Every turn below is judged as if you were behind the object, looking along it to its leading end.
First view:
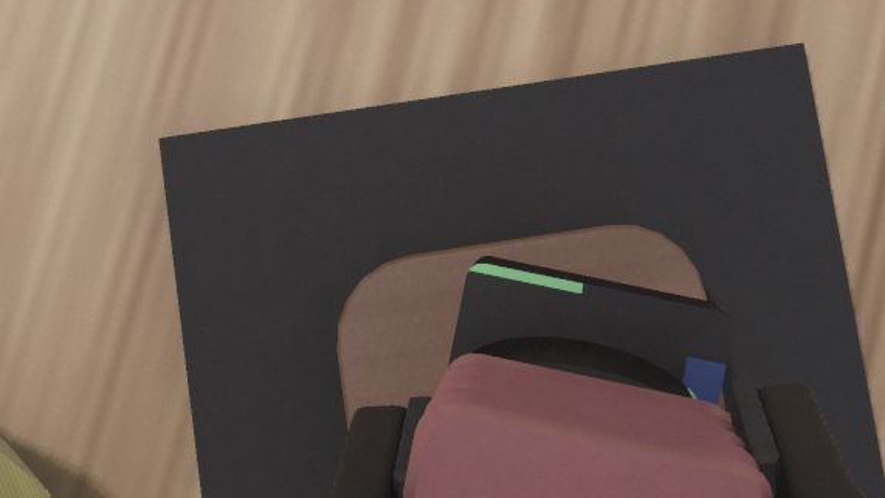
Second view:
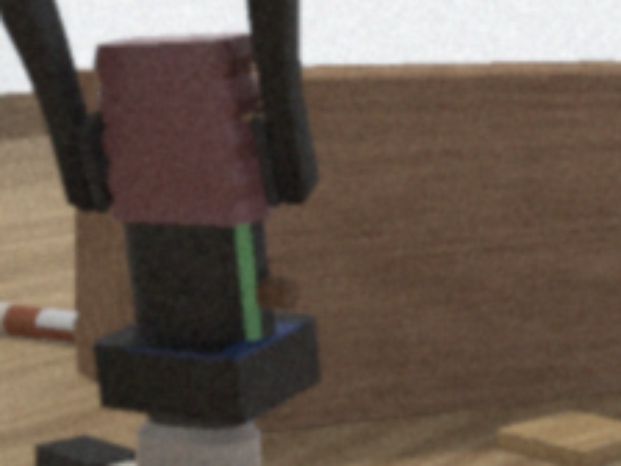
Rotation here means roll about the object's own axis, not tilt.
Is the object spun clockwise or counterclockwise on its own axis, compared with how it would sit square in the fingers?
clockwise
